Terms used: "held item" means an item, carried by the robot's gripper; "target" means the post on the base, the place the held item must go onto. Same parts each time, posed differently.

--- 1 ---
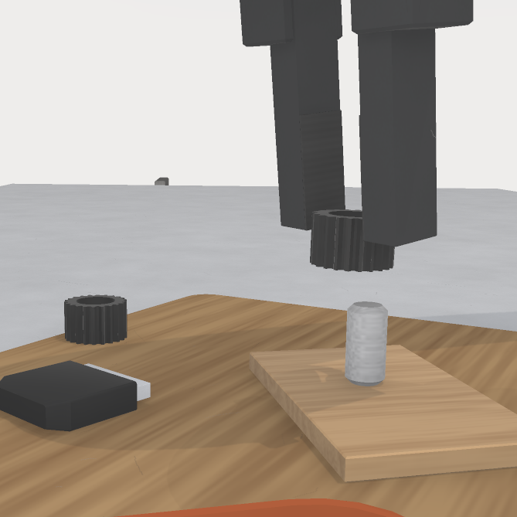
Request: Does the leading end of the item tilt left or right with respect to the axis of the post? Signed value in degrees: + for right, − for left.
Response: -1
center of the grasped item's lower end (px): (351, 264)
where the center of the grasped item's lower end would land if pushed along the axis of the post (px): (349, 303)
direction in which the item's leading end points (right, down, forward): [-0.03, 0.98, 0.19]

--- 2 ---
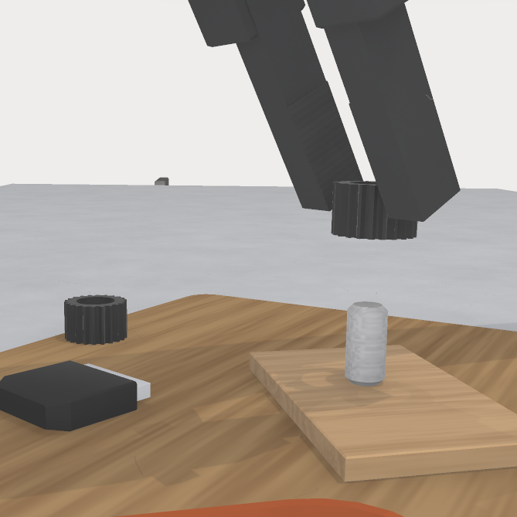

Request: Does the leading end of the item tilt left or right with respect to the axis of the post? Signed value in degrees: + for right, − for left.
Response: 0
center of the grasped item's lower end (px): (373, 234)
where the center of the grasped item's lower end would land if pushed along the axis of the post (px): (370, 305)
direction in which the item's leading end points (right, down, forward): [-0.02, 0.99, 0.17]

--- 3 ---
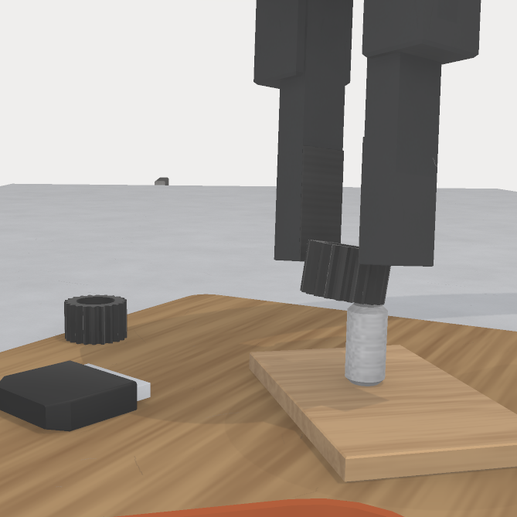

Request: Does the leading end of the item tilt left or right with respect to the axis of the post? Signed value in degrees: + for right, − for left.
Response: -7
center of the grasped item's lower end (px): (342, 297)
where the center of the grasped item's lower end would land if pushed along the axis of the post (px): (341, 308)
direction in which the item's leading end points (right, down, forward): [-0.15, 0.99, 0.09]

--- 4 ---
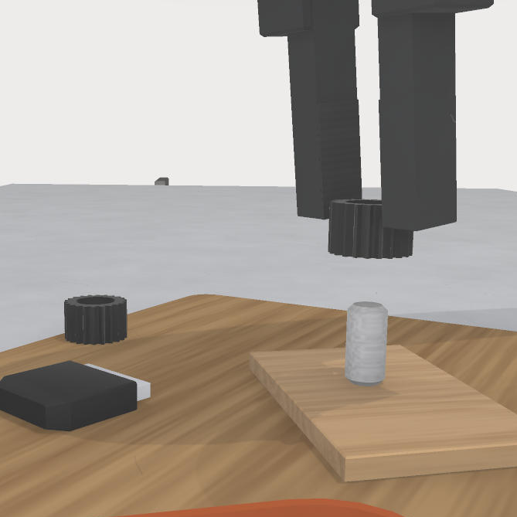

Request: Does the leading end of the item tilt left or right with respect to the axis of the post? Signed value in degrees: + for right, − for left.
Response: 0
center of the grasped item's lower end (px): (369, 252)
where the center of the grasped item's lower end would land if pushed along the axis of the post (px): (367, 304)
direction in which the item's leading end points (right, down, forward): [-0.01, 0.99, 0.16]

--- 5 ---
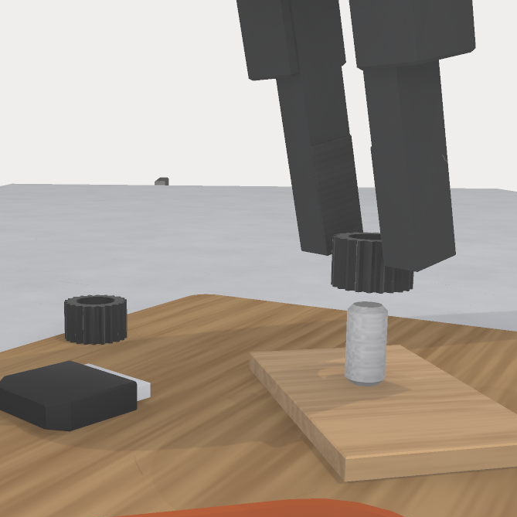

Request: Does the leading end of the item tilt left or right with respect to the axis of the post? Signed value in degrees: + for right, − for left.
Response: 0
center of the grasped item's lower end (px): (371, 285)
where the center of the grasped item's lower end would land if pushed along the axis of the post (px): (371, 301)
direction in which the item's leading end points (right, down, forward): [-0.02, 0.99, 0.17]

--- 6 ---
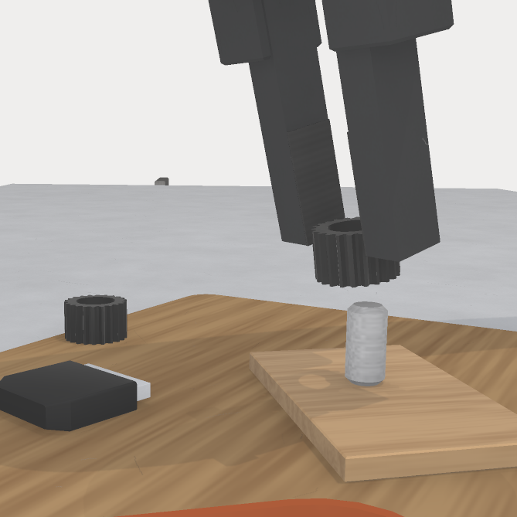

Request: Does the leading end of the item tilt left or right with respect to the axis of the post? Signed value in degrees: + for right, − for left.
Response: 6
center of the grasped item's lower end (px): (357, 275)
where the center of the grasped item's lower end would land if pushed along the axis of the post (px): (356, 306)
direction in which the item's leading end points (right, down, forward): [0.11, 0.96, 0.25]

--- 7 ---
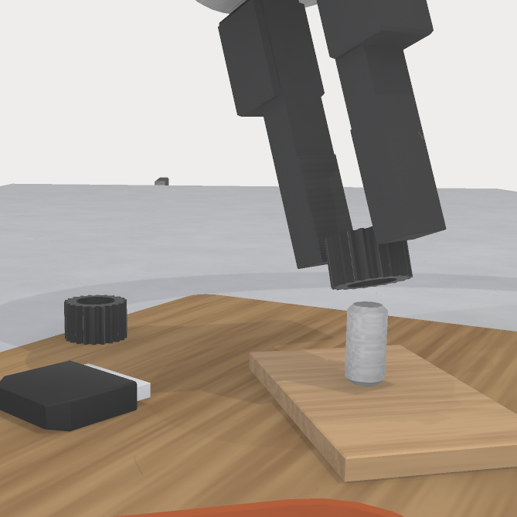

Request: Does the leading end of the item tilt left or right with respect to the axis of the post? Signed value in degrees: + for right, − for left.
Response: 11
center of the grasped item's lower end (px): (371, 282)
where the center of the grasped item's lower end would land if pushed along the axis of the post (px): (371, 301)
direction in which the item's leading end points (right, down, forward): [0.13, 0.98, -0.14]

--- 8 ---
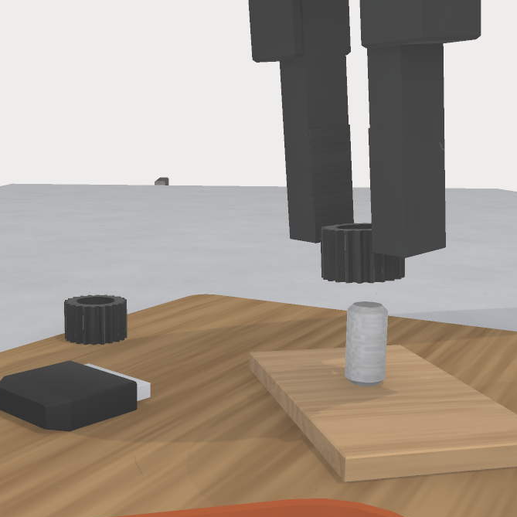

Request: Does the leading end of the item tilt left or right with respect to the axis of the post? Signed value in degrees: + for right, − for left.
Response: 3
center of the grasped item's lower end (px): (362, 276)
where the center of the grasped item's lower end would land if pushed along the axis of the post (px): (361, 303)
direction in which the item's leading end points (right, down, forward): [0.04, 0.99, 0.15]
